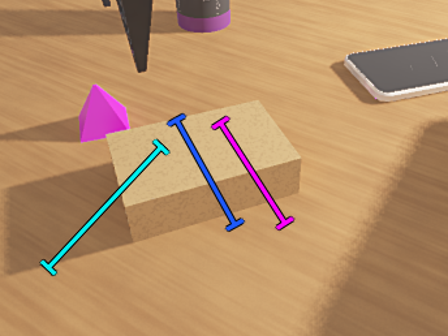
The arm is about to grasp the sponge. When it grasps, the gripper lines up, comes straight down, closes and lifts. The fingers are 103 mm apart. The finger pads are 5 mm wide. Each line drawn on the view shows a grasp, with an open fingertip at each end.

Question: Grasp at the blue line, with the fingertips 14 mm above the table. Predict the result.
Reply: It's held firmly, and lifts cleanly.
